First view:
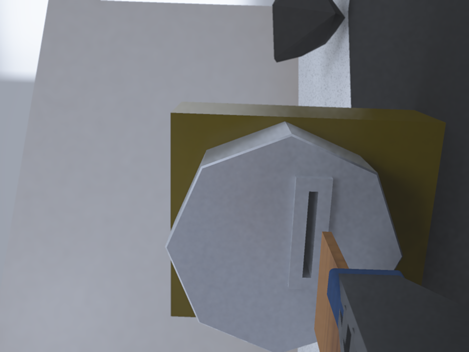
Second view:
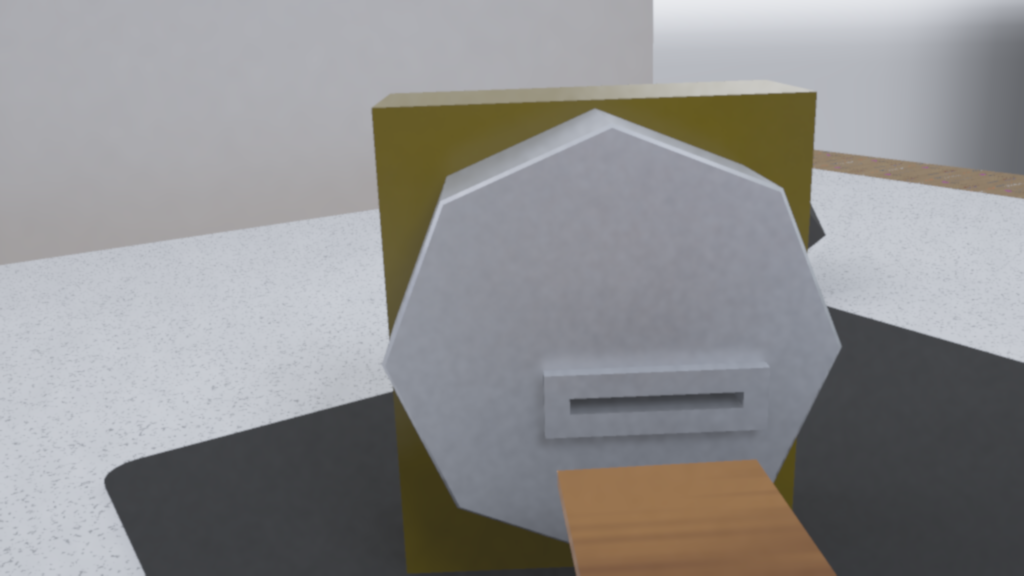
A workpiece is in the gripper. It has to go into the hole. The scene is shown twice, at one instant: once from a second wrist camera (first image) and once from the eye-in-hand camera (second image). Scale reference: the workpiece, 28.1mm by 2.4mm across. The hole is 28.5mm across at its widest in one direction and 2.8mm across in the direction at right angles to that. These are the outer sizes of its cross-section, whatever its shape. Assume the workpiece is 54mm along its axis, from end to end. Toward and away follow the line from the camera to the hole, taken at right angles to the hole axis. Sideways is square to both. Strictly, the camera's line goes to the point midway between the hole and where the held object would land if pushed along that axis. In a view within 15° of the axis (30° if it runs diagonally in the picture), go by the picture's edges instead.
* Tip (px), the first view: (322, 281)
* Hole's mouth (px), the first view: (310, 235)
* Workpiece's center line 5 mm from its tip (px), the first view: (325, 289)
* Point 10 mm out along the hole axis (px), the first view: (314, 249)
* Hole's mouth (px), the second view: (656, 403)
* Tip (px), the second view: (656, 472)
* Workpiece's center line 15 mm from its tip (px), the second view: (681, 527)
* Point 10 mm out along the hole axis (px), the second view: (668, 429)
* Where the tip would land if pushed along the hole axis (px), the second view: (633, 407)
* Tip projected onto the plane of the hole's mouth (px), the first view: (311, 247)
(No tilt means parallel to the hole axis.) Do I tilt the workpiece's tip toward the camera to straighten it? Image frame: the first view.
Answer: Yes.
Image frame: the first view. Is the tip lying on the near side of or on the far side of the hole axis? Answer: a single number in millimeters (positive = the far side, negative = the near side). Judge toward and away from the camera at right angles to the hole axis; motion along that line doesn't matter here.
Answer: 3.8
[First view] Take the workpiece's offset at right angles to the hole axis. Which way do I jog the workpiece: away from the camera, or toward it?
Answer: toward
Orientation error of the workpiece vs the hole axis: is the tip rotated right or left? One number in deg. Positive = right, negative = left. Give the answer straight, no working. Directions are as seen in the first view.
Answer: 0
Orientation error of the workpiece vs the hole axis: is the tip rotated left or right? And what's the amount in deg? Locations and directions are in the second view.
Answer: 2° left
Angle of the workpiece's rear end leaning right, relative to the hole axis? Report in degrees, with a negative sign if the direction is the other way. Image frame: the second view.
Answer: 2
